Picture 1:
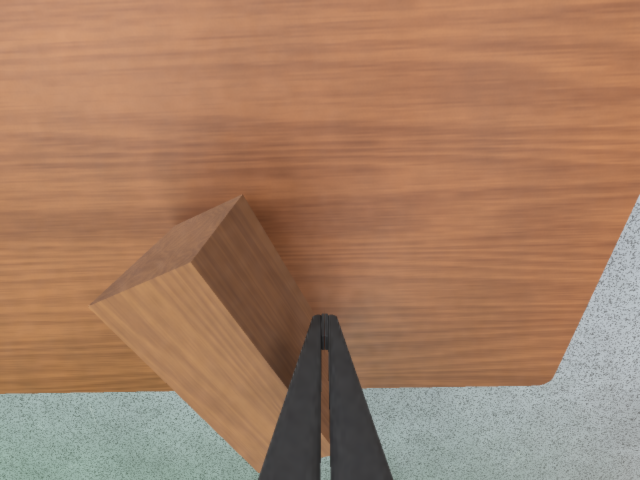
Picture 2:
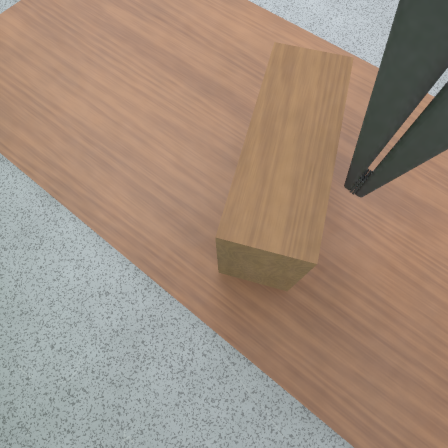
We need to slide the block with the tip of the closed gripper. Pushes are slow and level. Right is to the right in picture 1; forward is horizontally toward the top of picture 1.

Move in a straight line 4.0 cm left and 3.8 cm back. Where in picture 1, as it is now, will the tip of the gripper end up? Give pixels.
(249, 373)

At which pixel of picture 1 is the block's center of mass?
(250, 332)

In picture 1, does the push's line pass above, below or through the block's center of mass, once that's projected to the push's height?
Below it

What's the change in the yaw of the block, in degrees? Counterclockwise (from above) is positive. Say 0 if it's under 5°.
-36

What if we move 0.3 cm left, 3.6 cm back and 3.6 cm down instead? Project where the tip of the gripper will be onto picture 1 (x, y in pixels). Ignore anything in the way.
(319, 323)

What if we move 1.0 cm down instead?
(324, 306)

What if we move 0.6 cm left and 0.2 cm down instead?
(313, 317)

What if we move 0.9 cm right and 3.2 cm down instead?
(340, 282)
